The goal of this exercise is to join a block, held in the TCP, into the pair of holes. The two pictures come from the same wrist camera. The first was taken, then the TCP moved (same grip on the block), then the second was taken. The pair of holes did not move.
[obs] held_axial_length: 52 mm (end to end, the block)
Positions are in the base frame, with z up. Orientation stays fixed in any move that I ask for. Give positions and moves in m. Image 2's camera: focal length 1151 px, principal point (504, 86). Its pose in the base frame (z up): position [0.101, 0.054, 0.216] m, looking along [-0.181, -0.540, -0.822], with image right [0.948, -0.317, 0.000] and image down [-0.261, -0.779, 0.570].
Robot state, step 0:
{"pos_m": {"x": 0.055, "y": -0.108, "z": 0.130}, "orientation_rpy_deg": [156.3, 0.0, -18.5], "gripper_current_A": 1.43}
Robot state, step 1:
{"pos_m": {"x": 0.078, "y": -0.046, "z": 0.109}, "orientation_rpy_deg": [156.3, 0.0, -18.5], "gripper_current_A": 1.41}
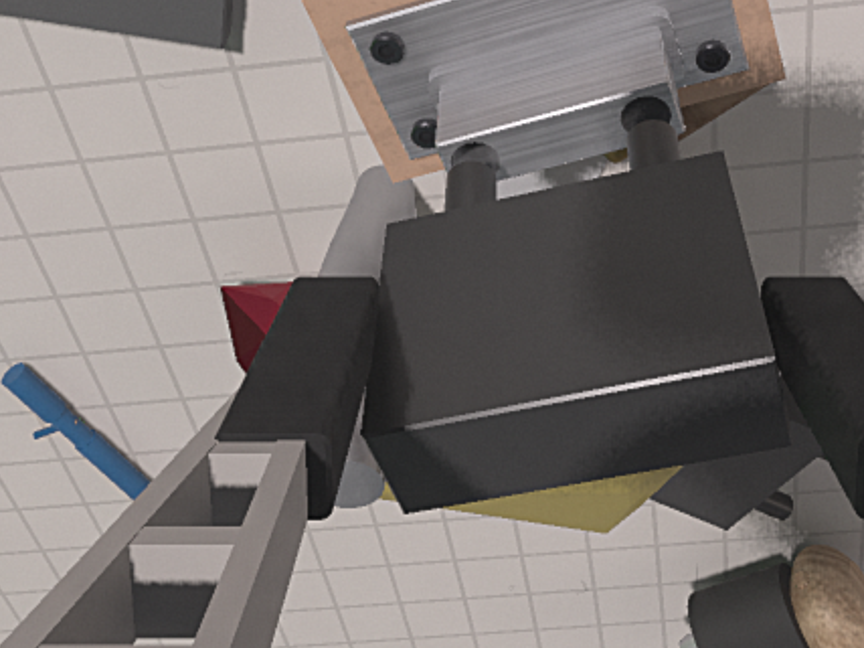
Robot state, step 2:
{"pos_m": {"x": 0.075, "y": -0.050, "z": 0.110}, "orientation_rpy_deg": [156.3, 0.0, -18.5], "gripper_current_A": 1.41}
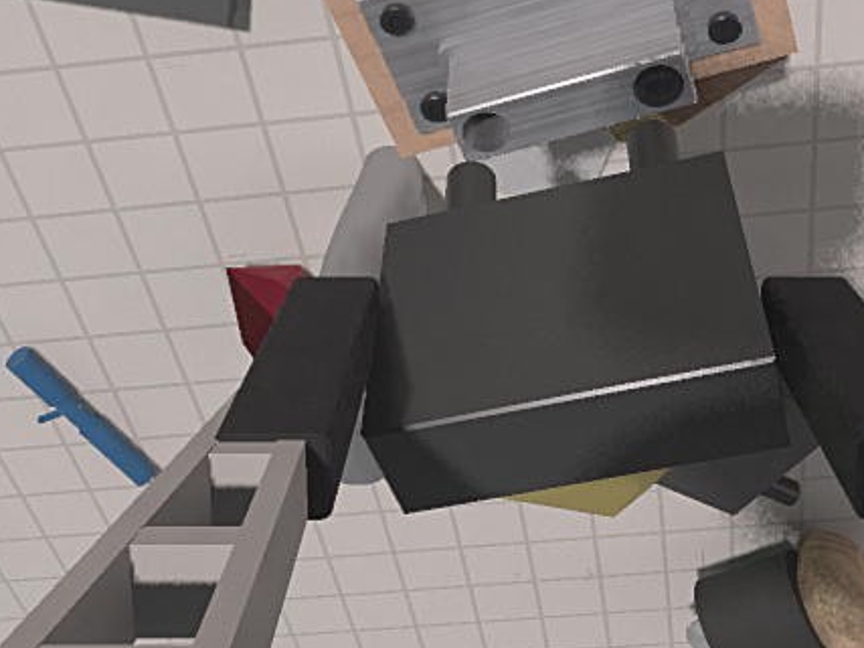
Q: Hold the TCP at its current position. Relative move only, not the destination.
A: {"x": 0.000, "y": 0.000, "z": 0.000}
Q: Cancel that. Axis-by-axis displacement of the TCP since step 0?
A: {"x": 0.020, "y": 0.058, "z": -0.020}
